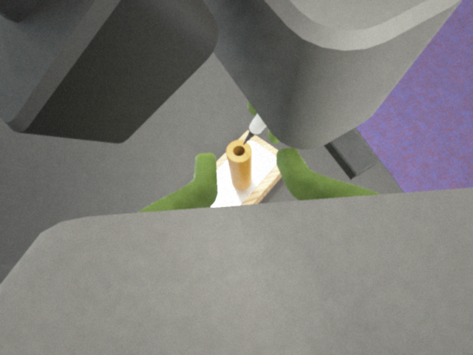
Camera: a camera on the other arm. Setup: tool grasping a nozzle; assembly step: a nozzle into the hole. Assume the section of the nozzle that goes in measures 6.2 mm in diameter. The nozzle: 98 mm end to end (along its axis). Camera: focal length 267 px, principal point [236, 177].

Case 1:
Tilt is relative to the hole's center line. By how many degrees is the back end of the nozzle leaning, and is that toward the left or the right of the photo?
10.0°, toward the right.

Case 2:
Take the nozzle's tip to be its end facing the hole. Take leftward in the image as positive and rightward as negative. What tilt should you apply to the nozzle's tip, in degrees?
-10.0°

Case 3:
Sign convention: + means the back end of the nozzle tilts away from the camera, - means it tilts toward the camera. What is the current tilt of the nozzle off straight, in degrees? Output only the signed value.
-20.0

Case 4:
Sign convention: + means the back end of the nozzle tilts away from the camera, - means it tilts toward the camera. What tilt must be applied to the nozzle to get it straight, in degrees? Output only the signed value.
+20.0

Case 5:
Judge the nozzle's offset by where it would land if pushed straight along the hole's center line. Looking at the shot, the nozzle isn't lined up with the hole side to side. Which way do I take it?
Left

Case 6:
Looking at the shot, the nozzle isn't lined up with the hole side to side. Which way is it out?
Right

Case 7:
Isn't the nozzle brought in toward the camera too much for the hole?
No

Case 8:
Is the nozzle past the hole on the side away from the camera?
Yes

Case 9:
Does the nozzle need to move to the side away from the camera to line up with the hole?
No
